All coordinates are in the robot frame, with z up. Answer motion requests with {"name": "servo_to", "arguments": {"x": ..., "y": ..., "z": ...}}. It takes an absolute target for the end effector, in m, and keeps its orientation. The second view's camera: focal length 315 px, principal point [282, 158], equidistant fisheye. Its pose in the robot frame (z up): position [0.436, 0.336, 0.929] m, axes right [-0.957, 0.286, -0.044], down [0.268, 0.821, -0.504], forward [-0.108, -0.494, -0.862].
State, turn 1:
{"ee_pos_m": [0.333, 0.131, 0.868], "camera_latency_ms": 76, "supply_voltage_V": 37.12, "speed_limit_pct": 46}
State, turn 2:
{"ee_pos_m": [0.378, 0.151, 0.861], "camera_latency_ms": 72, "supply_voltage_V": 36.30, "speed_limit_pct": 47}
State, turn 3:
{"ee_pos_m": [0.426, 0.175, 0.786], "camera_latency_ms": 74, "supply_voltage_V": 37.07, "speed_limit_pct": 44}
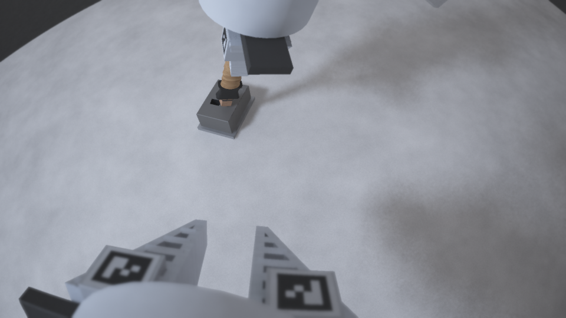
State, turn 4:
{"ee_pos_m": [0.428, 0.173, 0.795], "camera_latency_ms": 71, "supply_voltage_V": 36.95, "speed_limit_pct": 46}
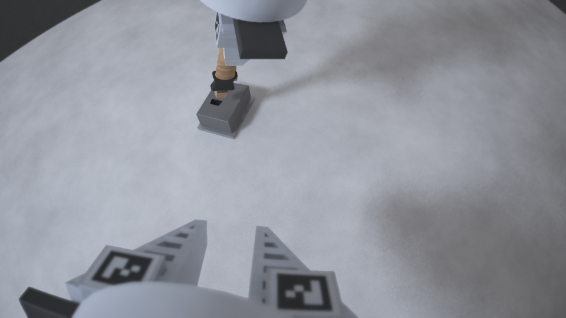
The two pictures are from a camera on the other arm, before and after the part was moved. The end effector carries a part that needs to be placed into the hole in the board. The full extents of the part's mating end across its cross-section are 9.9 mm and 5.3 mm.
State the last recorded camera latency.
71 ms

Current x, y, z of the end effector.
[0.428, 0.173, 0.795]
